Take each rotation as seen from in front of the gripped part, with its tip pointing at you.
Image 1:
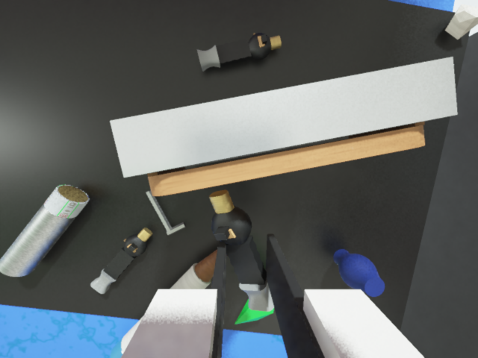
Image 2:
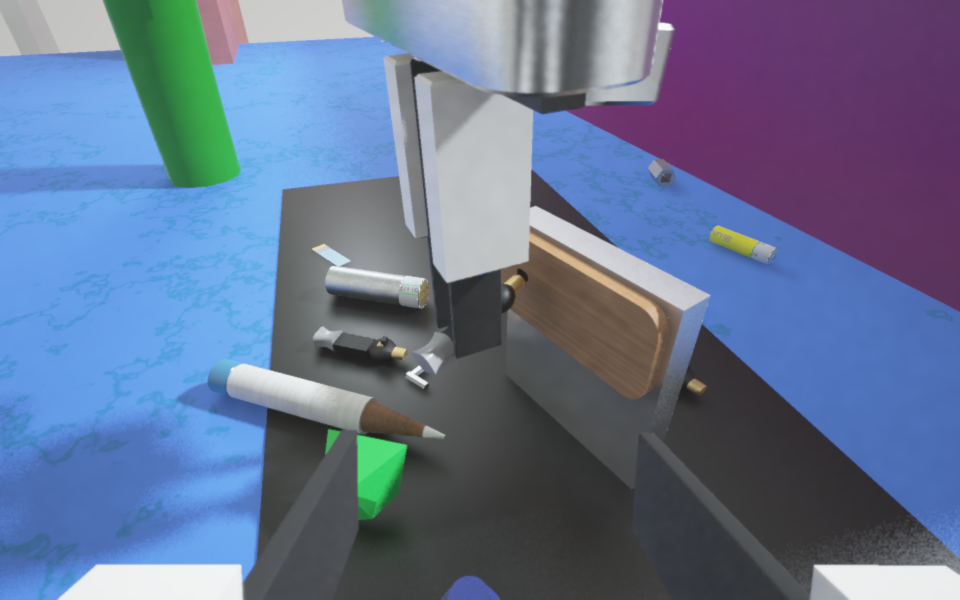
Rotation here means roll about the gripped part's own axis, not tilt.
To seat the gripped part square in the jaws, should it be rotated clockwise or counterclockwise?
counterclockwise
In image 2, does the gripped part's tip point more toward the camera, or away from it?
away
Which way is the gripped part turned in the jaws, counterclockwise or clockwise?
clockwise
